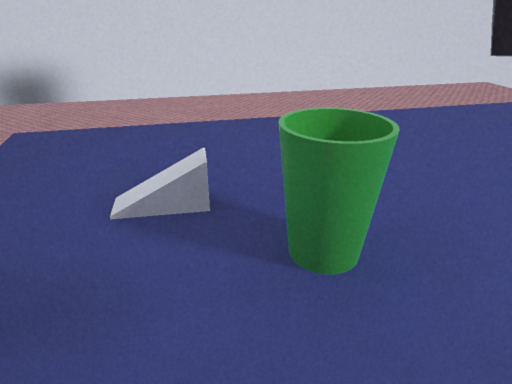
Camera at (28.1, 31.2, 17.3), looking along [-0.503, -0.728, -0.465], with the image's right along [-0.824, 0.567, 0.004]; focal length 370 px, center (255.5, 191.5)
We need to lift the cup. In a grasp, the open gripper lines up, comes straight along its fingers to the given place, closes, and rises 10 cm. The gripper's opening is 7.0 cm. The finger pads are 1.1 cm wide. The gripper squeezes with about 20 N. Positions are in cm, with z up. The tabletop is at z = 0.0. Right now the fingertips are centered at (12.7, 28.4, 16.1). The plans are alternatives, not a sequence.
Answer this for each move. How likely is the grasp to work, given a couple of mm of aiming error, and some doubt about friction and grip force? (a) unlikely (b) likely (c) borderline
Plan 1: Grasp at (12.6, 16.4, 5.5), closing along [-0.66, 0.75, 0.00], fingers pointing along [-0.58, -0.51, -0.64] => c
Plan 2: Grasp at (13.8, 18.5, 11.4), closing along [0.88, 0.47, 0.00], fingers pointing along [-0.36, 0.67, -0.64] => a
